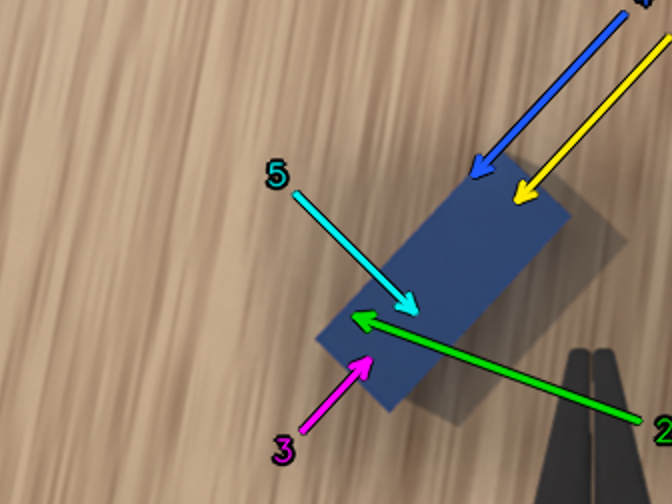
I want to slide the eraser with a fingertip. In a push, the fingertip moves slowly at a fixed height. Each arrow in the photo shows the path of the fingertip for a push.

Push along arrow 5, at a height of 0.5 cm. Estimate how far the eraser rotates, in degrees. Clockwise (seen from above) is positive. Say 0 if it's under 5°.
-36
